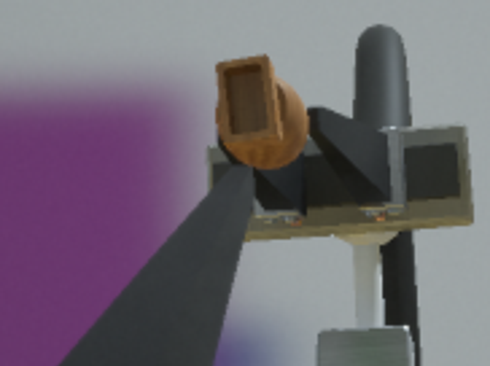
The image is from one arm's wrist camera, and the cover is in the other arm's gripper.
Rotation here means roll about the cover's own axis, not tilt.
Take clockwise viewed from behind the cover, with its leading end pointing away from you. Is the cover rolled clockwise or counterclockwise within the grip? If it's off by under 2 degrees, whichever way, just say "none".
Clockwise

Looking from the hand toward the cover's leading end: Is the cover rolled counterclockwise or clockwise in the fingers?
Clockwise

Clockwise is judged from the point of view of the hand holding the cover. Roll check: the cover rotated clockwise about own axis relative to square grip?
Yes
